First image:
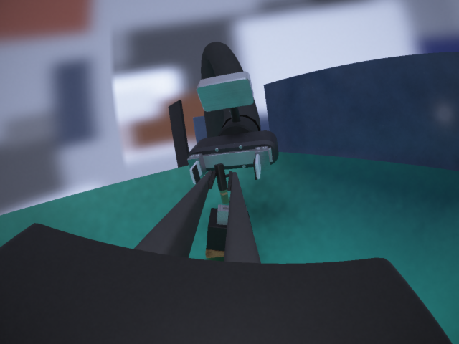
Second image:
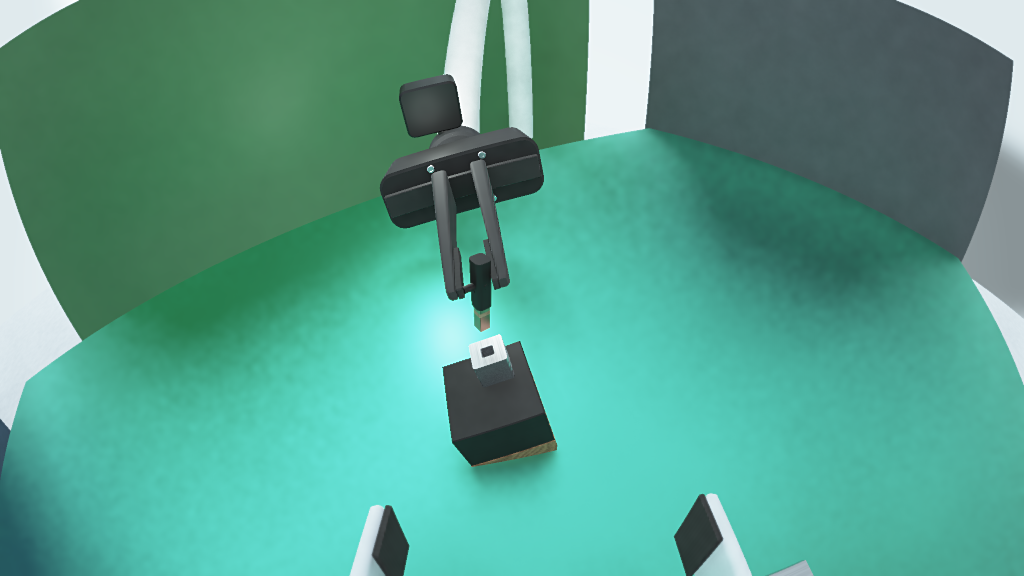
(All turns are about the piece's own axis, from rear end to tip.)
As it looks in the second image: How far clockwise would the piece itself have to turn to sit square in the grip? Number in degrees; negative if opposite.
27.9
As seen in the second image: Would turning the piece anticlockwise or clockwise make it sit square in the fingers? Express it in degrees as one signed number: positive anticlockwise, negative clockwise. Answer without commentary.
-27.9
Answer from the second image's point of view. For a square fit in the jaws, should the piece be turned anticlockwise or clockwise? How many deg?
27.9° clockwise
